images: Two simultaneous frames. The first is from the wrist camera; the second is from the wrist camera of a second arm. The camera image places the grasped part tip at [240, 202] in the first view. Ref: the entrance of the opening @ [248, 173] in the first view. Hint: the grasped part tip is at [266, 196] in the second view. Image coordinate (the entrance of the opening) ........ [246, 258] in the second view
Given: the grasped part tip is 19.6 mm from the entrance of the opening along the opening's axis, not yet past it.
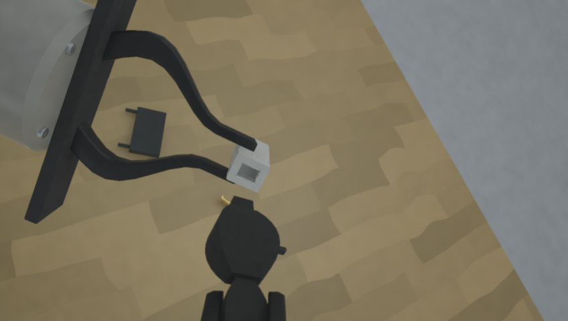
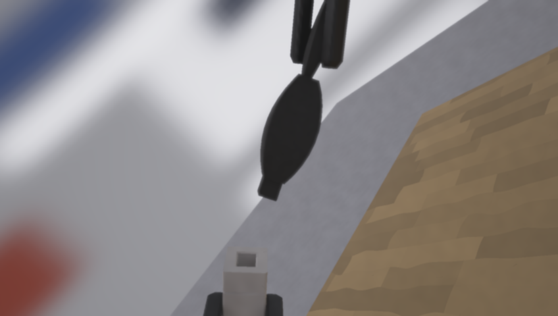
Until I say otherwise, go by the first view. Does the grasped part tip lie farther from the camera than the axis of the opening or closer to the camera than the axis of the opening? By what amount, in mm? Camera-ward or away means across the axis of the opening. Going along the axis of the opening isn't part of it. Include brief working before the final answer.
The first view: tip at [240, 202], opening at [248, 173]
The second view: tip at [266, 196], opening at [246, 258]
Let g be the gap along the axis, d the offset away from the first view's camera, and s the offset to the right in the first view
s ≈ -1.6 mm
In the first view it looks 11.0 mm out along the axis: 0.33 g + 0.94 d + 0.01 s = 11.0
In the second view it looks 16.9 mm out along the axis: 0.87 g + 0.14 d + 0.47 s = 16.9
Solving: g = 19.5 mm, d = 4.9 mm
So: 4.9 mm farther

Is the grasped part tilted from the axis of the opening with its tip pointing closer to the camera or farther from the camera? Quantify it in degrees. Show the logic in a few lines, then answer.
If it were straight, the grasped part would be seen about 24° from end-on
It's seen about 44° from end-on
Its tail end leans 44 - 24 = 20° farther from the camera, so its tip points closer to the camera
So: 20 degrees closer

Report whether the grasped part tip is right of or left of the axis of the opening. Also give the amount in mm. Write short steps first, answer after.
Tip at [240, 202], opening at [248, 173]
Gap along the axis ≈ 19.6 mm
Pushed straight in, it lands at [243, 183]
Its miss has a component of 3.9 px left
Scale that way ≈ 2.45 px/mm
Offset = 3.9 / 2.45 = 1.6 mm
So: 1.6 mm left

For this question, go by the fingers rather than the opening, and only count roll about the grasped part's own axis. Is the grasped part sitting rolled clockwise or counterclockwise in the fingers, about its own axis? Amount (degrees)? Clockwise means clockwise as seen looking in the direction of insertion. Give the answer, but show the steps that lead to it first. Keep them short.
Across its tip, its midline runs from [231, 200] to [250, 205]
Square in the fingers, that would run from [230, 203] to [251, 202]
So it's rolled about 23° clockwise
So: 23 degrees clockwise
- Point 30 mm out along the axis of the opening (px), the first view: [245, 202]
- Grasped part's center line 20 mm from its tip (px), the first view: [242, 244]
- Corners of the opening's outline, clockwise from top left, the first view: [242, 163], [259, 171], [254, 182], [236, 175]
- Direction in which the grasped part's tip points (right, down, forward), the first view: [-0.10, -0.61, 0.78]
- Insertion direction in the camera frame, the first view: [-0.04, -0.30, 0.95]
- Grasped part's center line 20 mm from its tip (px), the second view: [289, 128]
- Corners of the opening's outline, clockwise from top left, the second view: [237, 252], [256, 252], [255, 266], [235, 265]
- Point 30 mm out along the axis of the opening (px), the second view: [249, 159]
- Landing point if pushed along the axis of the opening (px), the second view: [263, 259]
